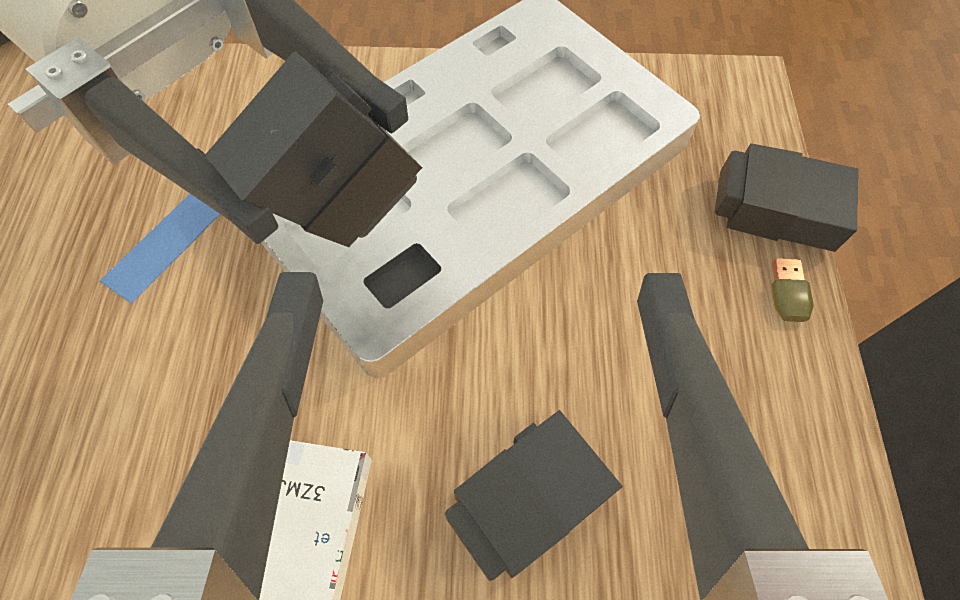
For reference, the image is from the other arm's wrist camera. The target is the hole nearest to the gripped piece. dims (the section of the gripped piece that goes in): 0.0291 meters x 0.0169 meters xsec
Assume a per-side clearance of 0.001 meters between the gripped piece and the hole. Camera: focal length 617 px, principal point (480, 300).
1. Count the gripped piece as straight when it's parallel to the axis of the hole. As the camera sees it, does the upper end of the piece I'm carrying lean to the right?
No
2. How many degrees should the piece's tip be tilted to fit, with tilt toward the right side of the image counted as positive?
-23°
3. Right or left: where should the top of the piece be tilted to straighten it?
right
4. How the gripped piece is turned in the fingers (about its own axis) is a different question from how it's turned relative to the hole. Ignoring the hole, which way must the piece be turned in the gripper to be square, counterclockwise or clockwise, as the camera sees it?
It must be turned counterclockwise in the gripper.
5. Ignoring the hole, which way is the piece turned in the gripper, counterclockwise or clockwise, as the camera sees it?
It's turned clockwise in the gripper.
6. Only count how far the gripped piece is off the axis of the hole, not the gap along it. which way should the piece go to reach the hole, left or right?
right
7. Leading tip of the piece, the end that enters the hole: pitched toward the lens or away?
Away
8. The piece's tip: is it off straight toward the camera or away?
Away, by 11°.
